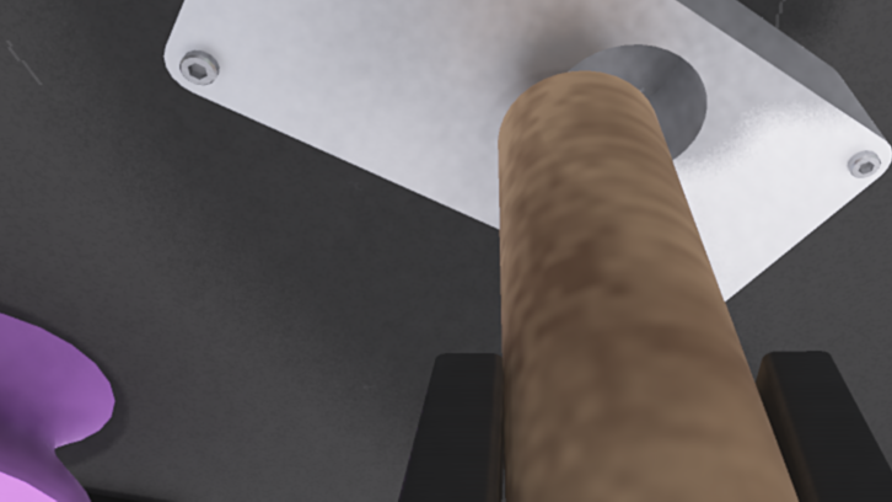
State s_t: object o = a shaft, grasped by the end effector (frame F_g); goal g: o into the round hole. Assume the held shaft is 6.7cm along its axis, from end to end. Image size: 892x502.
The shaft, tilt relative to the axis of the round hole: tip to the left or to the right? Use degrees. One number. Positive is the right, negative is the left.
-1
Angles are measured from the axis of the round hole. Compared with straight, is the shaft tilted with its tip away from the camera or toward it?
It's tilted with its tip away from the camera.
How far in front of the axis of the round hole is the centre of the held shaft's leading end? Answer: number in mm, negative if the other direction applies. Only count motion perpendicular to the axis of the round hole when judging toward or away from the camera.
3.5
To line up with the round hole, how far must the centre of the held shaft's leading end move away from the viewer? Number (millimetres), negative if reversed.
3.5
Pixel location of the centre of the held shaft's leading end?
x=578, y=143
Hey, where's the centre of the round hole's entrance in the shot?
x=626, y=115
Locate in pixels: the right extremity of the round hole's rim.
x=707, y=98
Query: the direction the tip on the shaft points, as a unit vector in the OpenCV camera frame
[-0.05, -0.58, 0.81]
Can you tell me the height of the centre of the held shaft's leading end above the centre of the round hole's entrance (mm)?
9.2
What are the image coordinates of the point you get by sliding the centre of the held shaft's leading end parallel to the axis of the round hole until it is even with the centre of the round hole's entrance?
x=573, y=110
